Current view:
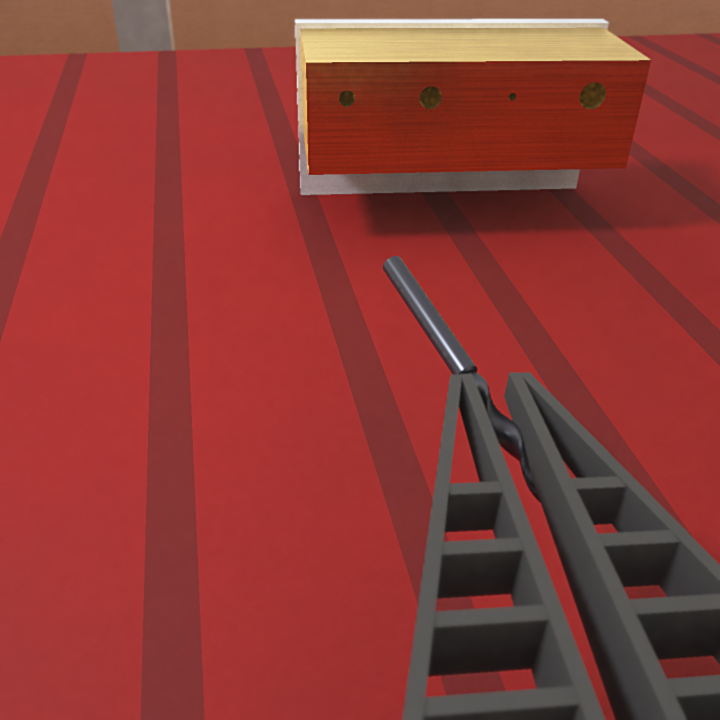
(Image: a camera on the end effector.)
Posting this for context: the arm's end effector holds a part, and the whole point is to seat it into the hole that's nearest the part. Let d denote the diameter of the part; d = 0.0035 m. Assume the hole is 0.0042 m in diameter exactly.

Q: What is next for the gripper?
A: Swing the part's back end 14 degrees to the left and 18 degrees nearer to the camera, pivoting on its leading end. Shift the part 1.2 mm further from the camera. Then slide it straight in.
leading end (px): (391, 263)
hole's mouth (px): (346, 98)
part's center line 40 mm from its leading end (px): (522, 455)
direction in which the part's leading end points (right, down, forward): [-0.41, -0.70, 0.58]
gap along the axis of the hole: 87.8 mm
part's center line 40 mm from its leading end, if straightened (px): (435, 426)
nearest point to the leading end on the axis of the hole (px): (393, 269)
